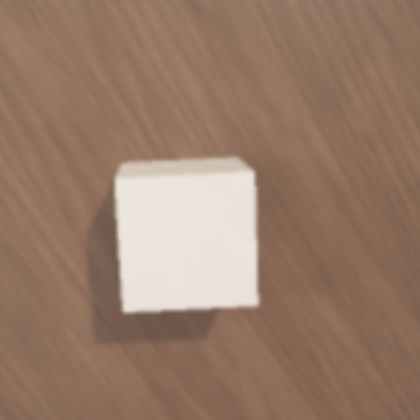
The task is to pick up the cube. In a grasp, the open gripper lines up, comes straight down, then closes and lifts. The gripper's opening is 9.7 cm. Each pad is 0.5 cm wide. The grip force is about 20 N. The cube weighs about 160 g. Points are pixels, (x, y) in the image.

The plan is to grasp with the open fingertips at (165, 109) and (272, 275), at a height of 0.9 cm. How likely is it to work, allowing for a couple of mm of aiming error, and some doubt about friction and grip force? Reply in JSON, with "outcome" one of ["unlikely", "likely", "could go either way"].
{"outcome": "unlikely"}
